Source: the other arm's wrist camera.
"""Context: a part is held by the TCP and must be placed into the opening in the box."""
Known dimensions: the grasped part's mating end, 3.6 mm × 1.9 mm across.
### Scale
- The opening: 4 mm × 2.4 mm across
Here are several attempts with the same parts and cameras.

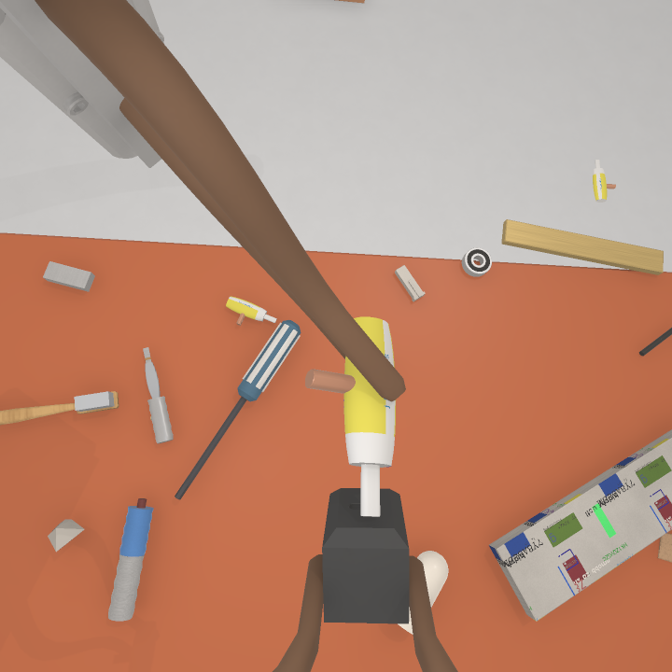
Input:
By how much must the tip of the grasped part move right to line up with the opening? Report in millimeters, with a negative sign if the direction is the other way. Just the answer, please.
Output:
-1.9

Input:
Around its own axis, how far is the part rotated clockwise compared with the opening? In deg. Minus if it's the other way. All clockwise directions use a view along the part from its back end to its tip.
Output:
-29

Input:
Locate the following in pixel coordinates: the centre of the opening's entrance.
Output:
(359,506)

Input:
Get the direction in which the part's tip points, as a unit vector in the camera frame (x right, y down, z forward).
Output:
[-0.02, 0.93, -0.37]

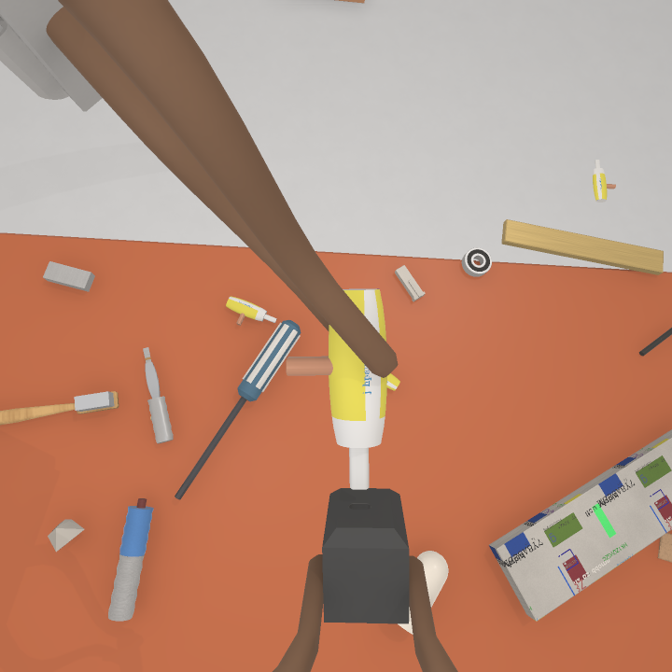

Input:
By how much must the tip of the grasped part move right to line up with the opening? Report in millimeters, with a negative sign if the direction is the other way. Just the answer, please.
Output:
0.0

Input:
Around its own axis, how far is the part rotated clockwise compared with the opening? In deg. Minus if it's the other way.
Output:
0

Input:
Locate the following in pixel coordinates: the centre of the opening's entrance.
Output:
(359,506)

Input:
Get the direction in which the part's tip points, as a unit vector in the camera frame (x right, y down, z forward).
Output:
[0.02, 0.99, 0.13]

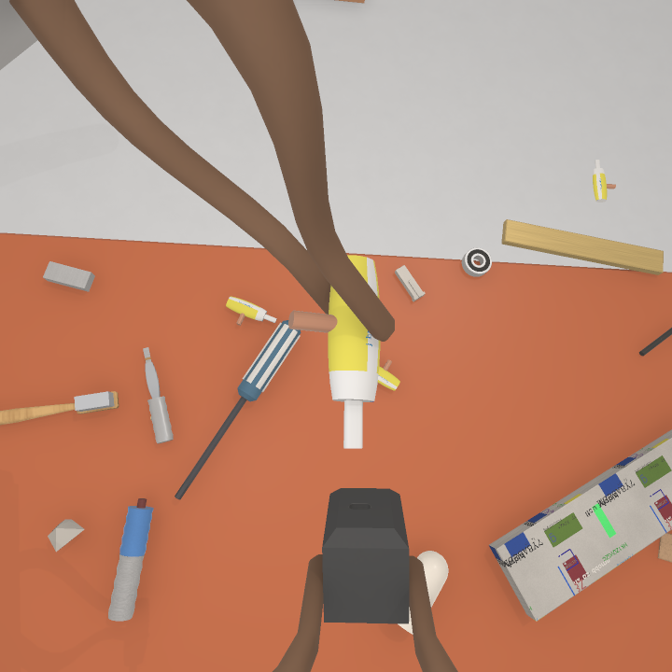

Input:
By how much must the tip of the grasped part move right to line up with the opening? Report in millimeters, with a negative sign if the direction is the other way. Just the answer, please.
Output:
1.1

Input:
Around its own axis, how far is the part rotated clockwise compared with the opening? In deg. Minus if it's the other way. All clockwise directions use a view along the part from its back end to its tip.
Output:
-23

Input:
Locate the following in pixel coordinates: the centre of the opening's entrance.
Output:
(359,506)

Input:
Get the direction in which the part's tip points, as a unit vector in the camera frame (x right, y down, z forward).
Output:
[-0.02, 0.97, -0.23]

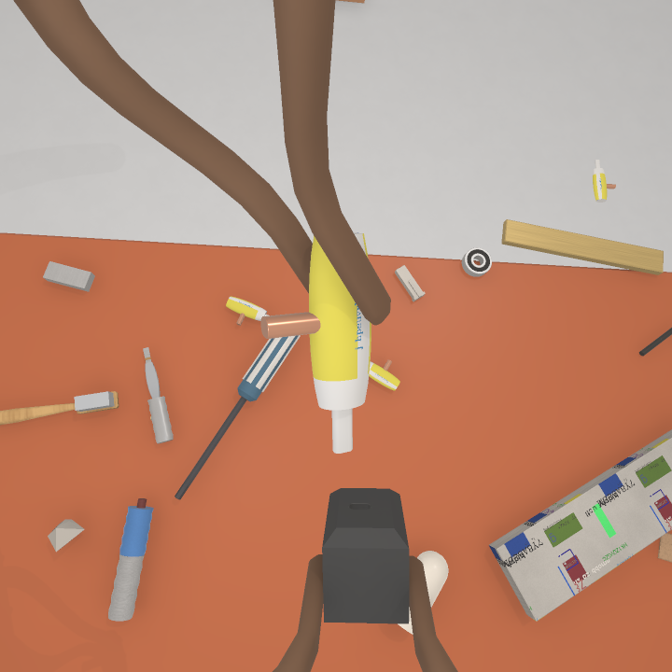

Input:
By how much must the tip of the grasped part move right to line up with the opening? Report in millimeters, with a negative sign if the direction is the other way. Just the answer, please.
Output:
2.9

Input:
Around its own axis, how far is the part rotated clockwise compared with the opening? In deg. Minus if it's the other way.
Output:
-26

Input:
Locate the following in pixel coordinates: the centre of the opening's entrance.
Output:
(359,506)

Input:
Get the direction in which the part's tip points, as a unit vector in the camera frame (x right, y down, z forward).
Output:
[0.02, 0.97, 0.24]

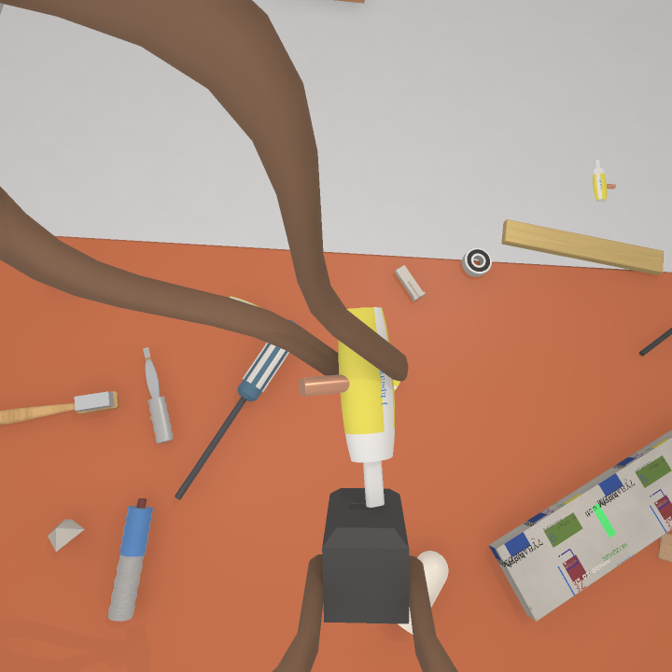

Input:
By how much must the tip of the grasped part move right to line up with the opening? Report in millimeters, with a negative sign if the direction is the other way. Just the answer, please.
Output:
-2.9

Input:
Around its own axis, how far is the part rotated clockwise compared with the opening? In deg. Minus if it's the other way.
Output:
-24

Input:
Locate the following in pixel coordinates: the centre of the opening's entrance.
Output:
(359,506)

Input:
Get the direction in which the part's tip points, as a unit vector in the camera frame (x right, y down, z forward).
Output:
[0.07, 1.00, -0.03]

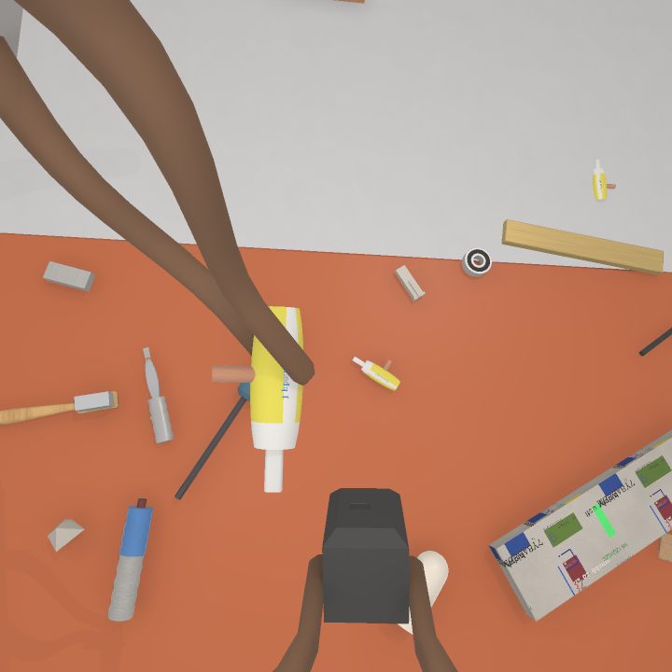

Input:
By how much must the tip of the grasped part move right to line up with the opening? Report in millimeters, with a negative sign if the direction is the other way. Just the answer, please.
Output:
16.6

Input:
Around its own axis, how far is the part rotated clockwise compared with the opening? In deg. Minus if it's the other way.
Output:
-11

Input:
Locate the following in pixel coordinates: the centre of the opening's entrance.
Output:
(359,506)

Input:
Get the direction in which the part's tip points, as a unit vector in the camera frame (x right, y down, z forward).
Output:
[-0.03, 1.00, -0.05]

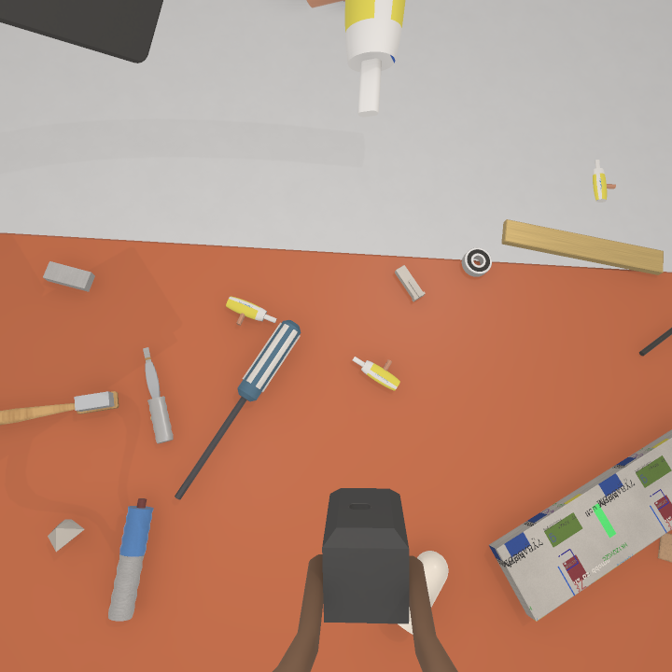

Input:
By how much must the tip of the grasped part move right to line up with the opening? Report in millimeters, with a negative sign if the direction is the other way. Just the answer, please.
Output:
-2.2

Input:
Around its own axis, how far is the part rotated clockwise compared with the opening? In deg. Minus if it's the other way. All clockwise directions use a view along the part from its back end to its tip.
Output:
20

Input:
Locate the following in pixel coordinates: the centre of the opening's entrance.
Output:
(359,506)

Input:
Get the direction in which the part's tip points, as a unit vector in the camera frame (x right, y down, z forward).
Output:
[-0.06, 1.00, -0.02]

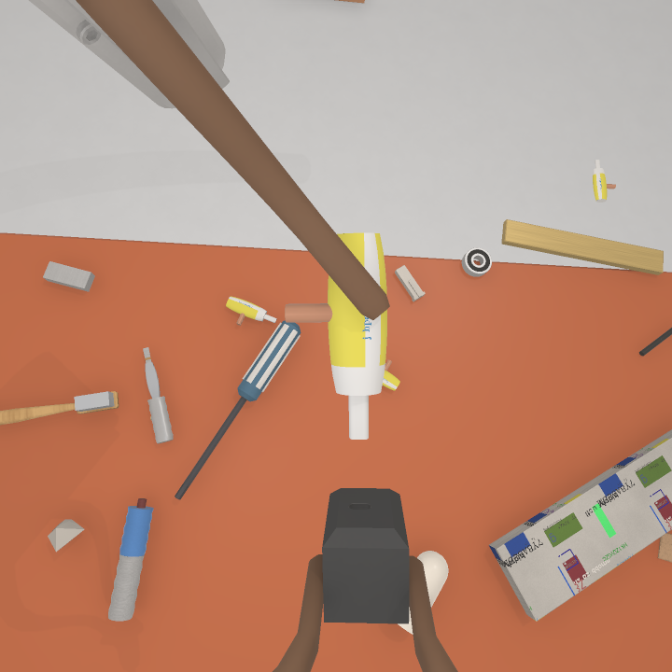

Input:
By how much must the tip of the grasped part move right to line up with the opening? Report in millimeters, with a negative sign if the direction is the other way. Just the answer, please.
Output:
0.0

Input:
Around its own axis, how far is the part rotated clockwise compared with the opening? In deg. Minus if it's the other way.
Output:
0

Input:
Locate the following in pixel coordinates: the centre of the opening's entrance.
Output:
(359,506)

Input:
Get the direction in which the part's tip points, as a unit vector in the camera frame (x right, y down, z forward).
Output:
[0.02, 0.99, 0.13]
